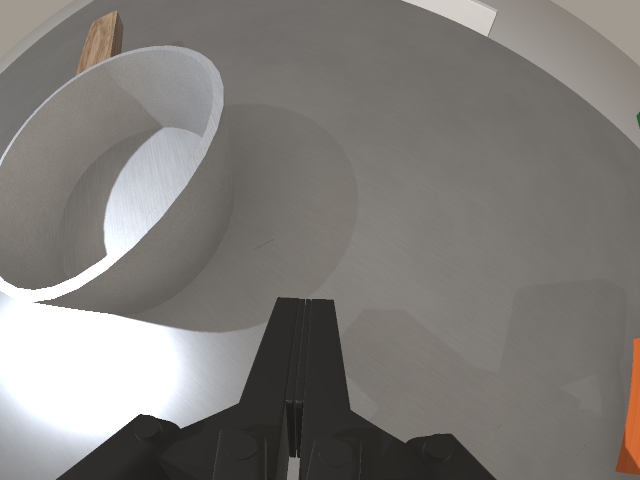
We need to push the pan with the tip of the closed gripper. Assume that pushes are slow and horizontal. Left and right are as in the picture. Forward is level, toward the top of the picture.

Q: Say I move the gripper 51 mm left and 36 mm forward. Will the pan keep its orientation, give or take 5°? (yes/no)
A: yes
